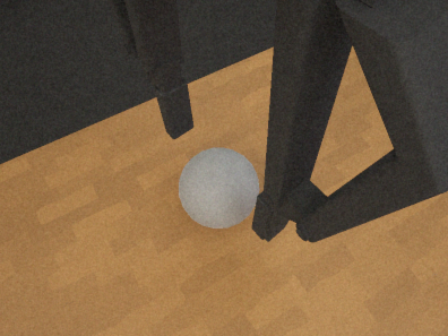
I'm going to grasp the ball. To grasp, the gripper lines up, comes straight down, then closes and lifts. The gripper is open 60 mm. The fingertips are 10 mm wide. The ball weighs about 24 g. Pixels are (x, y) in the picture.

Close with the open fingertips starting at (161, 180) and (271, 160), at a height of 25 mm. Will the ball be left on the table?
No
